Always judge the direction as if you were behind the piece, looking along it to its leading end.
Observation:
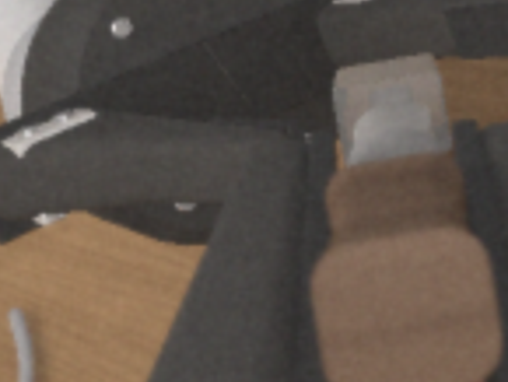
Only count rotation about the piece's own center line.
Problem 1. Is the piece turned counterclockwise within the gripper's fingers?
Yes
